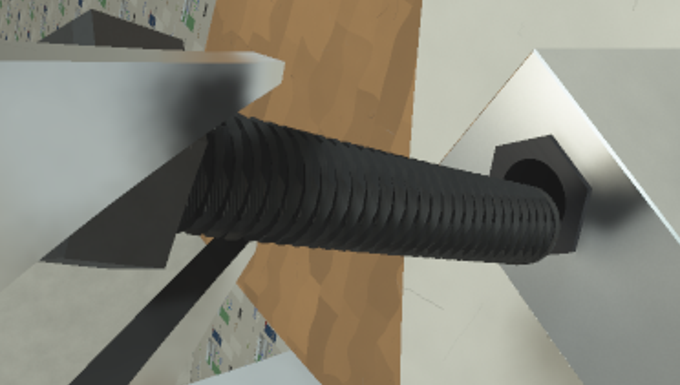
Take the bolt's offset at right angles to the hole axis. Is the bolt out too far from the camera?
No

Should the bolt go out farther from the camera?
Yes

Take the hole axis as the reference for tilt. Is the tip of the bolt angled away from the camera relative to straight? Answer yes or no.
yes

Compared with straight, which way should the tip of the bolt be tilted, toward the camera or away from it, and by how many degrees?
Toward the camera, 10°

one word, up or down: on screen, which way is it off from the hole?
down

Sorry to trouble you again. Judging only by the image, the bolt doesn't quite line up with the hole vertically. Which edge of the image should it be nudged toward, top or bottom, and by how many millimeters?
Top, 6 mm

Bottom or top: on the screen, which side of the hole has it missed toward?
bottom

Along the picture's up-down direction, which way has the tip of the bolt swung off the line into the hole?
Downward
